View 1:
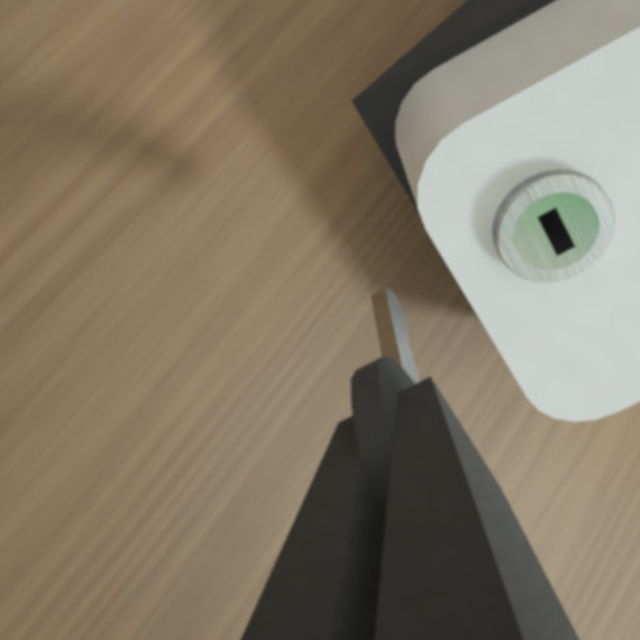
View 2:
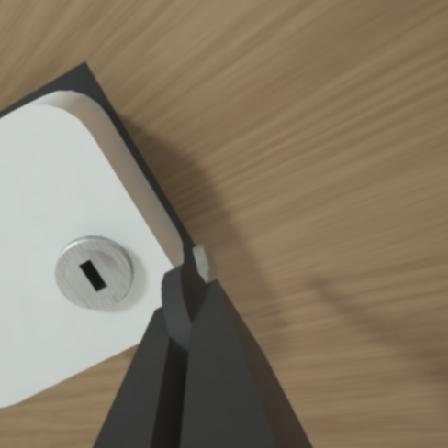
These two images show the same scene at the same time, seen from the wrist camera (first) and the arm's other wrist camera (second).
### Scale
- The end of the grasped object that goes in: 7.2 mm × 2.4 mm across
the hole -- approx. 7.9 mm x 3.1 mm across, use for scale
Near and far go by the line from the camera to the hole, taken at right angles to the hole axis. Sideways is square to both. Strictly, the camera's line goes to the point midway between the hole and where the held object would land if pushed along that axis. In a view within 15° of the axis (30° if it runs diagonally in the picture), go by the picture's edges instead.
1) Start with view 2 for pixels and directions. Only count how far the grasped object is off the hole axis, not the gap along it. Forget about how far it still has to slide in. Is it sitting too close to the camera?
Yes

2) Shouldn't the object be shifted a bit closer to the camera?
No
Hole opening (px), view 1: [556, 232]
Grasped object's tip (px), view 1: [387, 297]
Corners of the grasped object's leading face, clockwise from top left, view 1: [376, 296], [391, 288], [397, 299], [383, 306]
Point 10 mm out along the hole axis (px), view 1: [578, 266]
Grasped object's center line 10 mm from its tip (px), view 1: [396, 338]
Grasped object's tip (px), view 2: [204, 253]
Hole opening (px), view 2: [93, 275]
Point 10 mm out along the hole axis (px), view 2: [85, 297]
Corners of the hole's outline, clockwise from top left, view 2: [78, 265], [90, 259], [108, 286], [96, 292]
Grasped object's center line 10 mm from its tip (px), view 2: [206, 273]
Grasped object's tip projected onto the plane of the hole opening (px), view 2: [204, 246]
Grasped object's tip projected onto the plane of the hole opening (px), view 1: [384, 283]
